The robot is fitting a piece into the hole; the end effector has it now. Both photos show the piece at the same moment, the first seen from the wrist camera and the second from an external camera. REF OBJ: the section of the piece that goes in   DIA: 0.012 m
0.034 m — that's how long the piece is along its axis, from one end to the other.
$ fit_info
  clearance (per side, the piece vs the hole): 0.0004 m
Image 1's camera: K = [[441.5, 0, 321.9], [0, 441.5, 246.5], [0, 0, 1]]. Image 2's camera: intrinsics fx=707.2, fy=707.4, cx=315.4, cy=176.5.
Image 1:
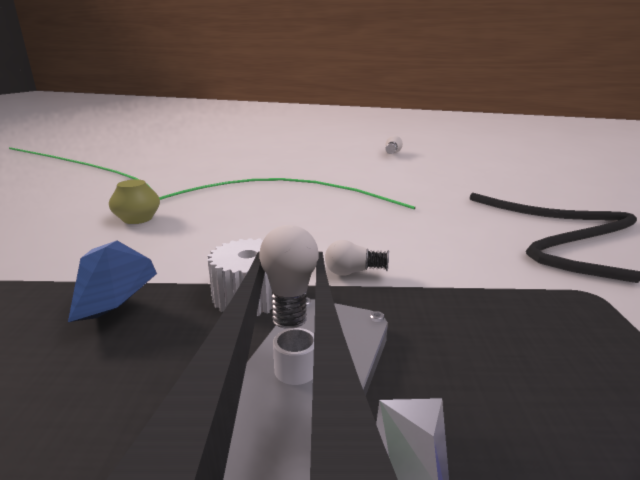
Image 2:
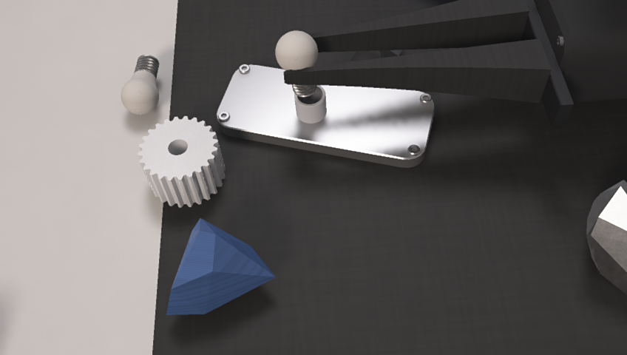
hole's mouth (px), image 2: [309, 94]
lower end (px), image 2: [305, 88]
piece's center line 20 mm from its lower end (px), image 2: [298, 59]
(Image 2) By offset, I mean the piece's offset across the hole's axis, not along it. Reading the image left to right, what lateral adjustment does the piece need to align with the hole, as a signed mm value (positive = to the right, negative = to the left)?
+2.0 mm
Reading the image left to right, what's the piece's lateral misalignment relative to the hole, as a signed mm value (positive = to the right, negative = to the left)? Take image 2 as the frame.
-2.0 mm
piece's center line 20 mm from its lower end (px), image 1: [289, 267]
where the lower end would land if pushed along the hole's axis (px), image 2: [306, 97]
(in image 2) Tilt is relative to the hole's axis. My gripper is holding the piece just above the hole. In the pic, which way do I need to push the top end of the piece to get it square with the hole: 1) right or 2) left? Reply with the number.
1
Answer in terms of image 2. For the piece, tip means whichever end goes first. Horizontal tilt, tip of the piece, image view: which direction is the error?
Right
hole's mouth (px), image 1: [295, 340]
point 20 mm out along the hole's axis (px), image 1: [294, 290]
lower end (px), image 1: [289, 320]
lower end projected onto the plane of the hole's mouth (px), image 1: [290, 336]
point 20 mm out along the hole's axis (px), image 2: [307, 66]
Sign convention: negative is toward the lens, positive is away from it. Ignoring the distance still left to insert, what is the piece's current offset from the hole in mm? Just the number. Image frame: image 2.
-2.0
